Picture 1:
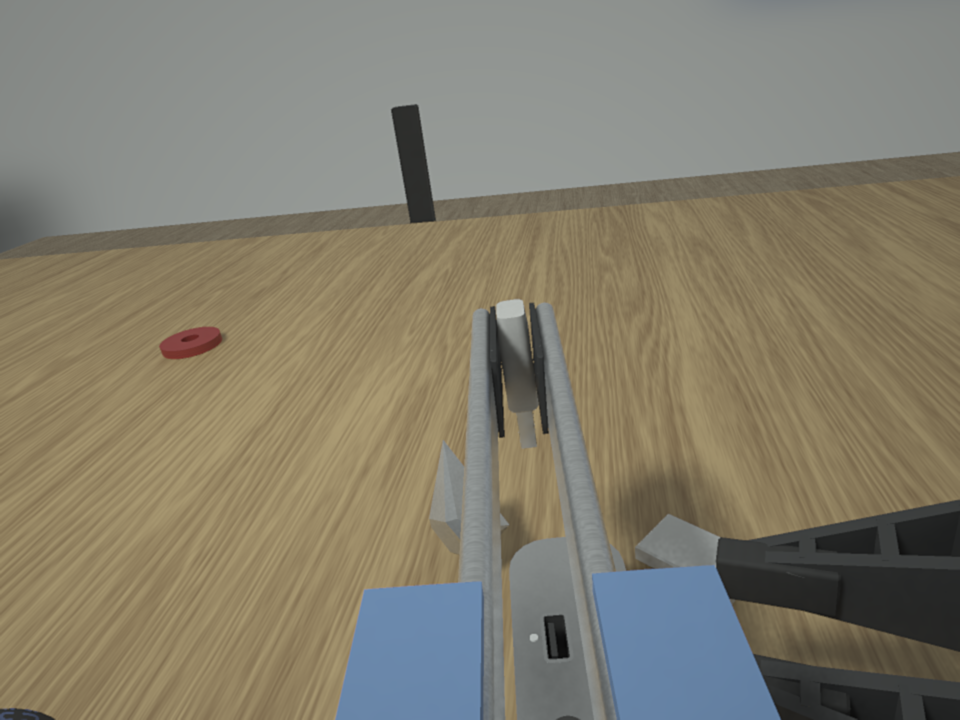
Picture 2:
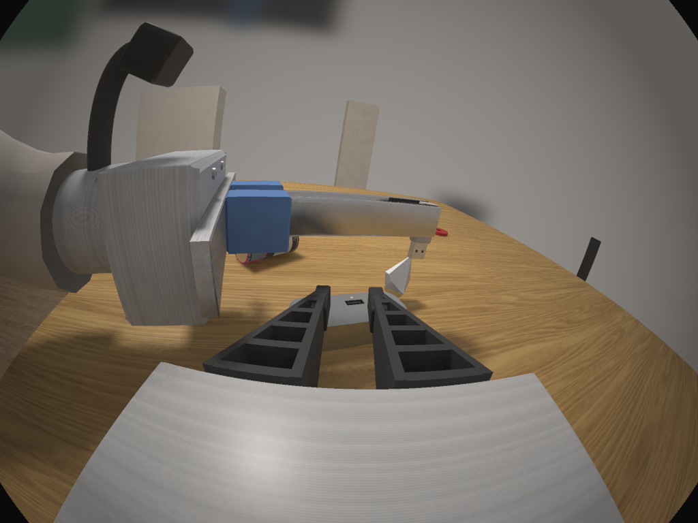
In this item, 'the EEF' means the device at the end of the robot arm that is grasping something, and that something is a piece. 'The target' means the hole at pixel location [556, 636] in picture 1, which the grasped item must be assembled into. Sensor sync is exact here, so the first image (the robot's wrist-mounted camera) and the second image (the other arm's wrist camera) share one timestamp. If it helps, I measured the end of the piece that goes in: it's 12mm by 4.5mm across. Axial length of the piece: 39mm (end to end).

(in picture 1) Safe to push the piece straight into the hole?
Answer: No. Shift the piece 2.0 mm to the right and 41.5 mm toward the viewer. Then guide it straight in.
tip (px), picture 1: (528, 436)
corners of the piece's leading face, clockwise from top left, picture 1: (519, 426), (534, 425), (537, 447), (521, 449)
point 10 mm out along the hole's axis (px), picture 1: (553, 607)
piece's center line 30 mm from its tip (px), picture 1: (514, 339)
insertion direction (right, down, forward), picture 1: [0.12, 0.89, 0.44]
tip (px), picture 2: (415, 257)
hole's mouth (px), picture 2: (354, 302)
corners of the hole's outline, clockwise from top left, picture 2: (344, 301), (361, 299), (364, 303), (347, 305)
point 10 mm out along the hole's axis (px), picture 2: (357, 289)
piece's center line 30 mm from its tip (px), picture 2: (426, 215)
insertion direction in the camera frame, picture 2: [-0.15, 0.90, 0.41]
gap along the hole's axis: 31.0 mm
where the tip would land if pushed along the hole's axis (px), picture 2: (404, 295)
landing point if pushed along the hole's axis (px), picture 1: (537, 522)

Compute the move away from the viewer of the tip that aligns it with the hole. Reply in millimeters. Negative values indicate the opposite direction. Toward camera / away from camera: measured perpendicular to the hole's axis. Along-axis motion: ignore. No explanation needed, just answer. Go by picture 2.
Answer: -25.4

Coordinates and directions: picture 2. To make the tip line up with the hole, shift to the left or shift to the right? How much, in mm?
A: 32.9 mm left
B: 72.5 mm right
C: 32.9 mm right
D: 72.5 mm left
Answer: A

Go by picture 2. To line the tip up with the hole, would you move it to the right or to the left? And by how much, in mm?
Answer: left, 32.9 mm
